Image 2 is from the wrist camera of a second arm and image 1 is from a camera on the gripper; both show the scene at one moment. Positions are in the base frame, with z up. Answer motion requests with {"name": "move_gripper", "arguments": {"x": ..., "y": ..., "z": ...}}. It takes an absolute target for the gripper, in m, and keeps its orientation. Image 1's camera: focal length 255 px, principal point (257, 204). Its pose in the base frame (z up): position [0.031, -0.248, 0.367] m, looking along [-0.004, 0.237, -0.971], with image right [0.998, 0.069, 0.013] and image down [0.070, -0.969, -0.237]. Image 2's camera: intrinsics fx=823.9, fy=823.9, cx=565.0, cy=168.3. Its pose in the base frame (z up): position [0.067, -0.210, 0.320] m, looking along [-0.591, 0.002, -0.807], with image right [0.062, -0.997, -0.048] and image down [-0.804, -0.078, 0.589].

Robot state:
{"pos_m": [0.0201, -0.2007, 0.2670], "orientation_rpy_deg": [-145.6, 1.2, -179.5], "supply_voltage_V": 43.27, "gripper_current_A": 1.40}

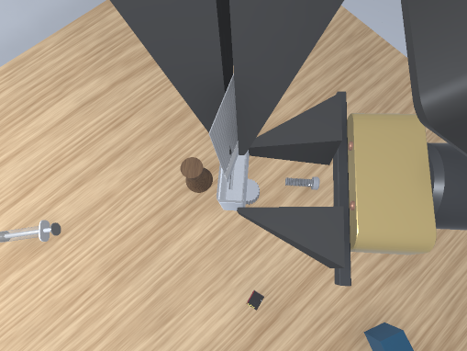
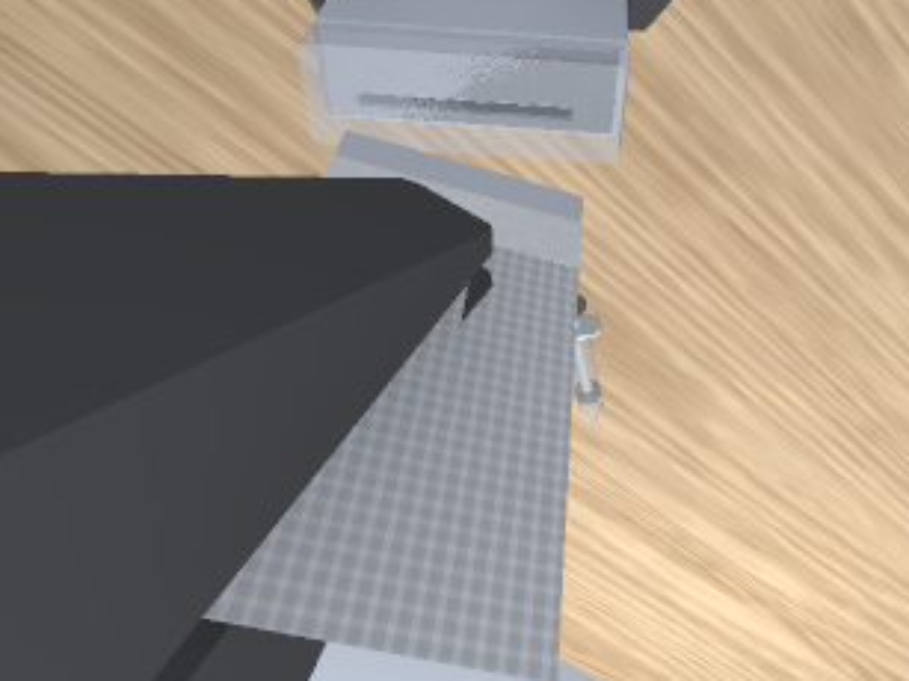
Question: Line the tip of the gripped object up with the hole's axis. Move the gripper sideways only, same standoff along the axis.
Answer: {"name": "move_gripper", "arguments": {"x": 0.0164, "y": -0.1980, "z": 0.2669}}
